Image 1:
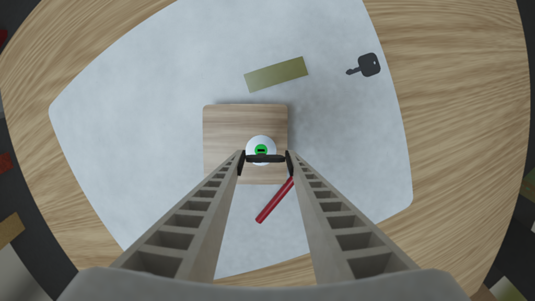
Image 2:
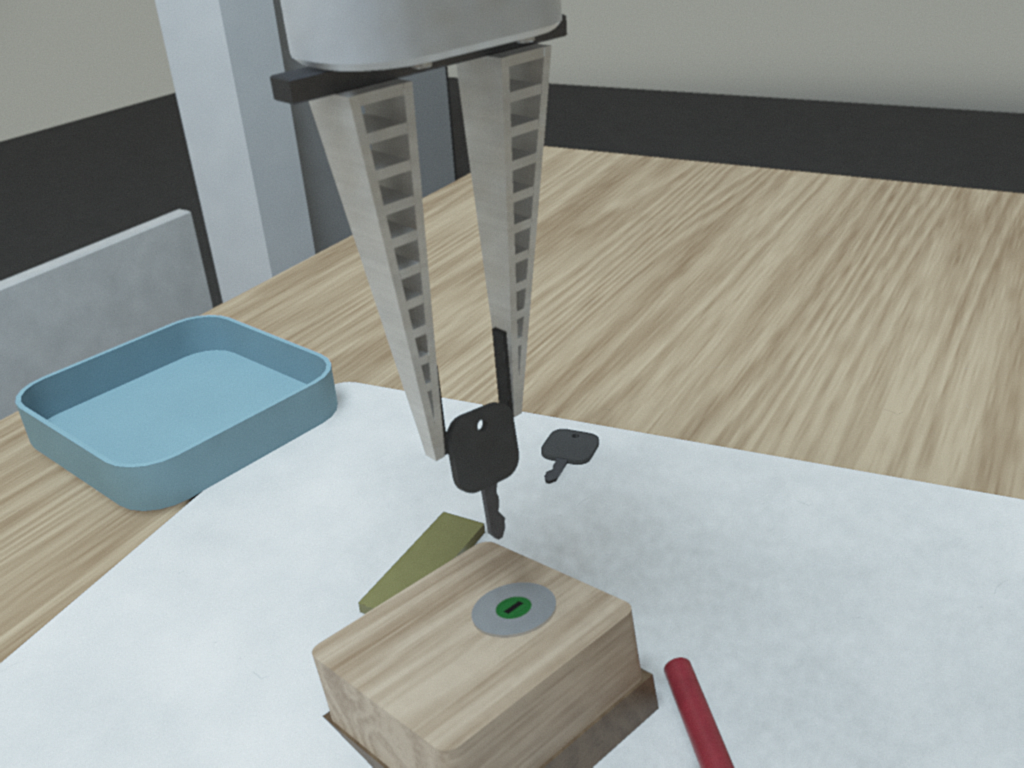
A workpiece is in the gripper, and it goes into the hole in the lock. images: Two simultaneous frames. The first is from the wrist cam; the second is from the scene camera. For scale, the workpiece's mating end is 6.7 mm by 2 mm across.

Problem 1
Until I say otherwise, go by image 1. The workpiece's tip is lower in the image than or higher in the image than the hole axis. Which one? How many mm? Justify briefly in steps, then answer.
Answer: Tip at (261, 154), hole at (261, 150)
Gap along the axis ≈ 27.8 mm
Pushed straight in, it lands at (261, 150)
Its miss has a component of 0.2 px up in the image
Scale that way ≈ 1.04 px/mm
Offset = 0.2 / 1.04 = 0.2 mm
So: Higher, 0.2 mm
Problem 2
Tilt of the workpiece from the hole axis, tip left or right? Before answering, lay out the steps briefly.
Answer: Tip at (261, 154)
30 mm back along its center line: (264, 157)
If it were straight, that would be at (261, 159)
The difference has a component of 3.4 px right
At about 1.44 px/mm, that's 3.4 / 1.44 = 2.4 mm
Its back end leans asin(2.4 / 30) = 5° that way, so its tip points left
So: Left
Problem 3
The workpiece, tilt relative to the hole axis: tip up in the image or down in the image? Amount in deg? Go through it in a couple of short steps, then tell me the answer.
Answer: Tip at (261, 154)
30 mm back along its center line: (264, 157)
If it were straight, that would be at (261, 159)
The difference has a component of 1.7 px up in the image
At about 1.42 px/mm, that's 1.7 / 1.42 = 1.2 mm
Its back end leans asin(1.2 / 30) = 2° that way, so its tip points down in the image
So: Down, 2°
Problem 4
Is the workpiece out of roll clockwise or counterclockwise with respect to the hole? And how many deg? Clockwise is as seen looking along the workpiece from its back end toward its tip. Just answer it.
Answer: 0°
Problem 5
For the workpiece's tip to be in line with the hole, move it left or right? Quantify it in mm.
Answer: 0.0 mm
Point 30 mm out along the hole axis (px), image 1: (261, 154)
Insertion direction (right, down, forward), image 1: [-0.03, -0.11, 0.99]
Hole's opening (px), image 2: (513, 607)
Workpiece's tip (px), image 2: (498, 538)
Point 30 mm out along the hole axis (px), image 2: (497, 532)
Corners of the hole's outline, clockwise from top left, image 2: (503, 611), (518, 600), (523, 603), (508, 614)
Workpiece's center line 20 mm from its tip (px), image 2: (489, 482)
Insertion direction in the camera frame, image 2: [0.17, 0.91, 0.36]
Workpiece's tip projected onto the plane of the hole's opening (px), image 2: (513, 607)
